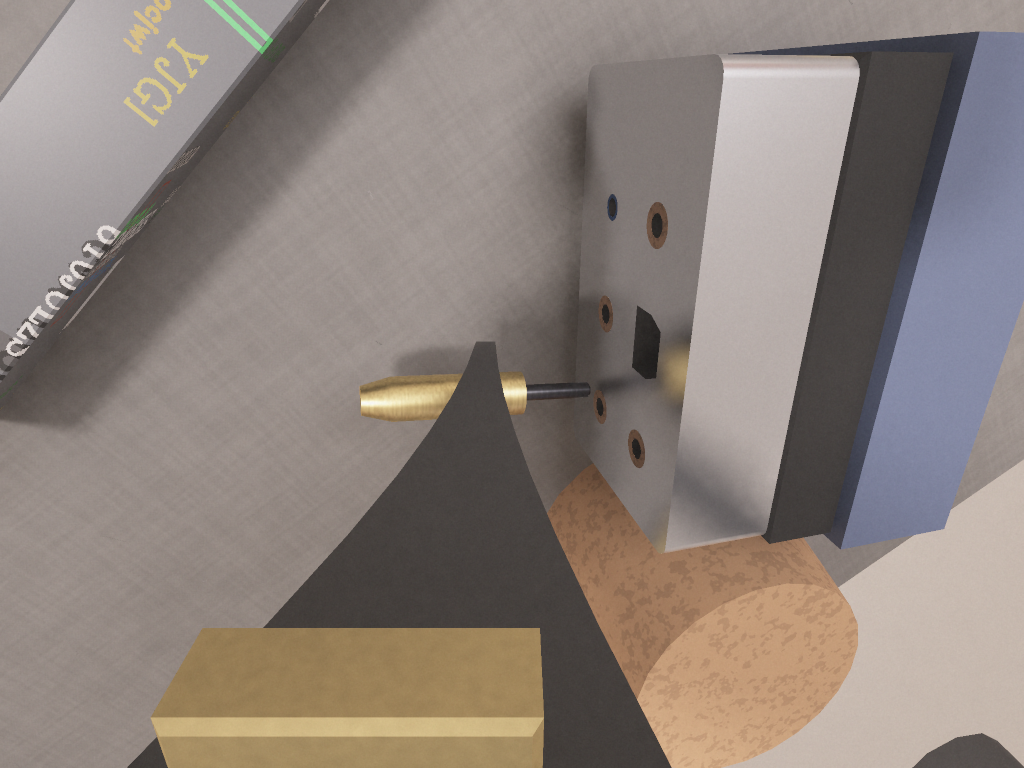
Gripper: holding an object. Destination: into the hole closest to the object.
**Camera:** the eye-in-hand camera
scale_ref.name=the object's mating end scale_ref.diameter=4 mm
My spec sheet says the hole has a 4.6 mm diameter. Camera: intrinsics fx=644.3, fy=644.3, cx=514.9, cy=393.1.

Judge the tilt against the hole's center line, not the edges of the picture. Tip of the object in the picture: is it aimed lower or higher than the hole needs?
lower
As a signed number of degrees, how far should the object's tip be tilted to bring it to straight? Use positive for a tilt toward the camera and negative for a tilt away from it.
+1.7°
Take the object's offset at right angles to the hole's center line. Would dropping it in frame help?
Yes
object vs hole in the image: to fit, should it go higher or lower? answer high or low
low
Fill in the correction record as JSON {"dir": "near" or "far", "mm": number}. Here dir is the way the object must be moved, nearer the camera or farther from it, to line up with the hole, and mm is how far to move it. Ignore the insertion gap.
{"dir": "near", "mm": 2}
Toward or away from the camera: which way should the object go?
Toward the camera
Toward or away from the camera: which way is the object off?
Away from the camera
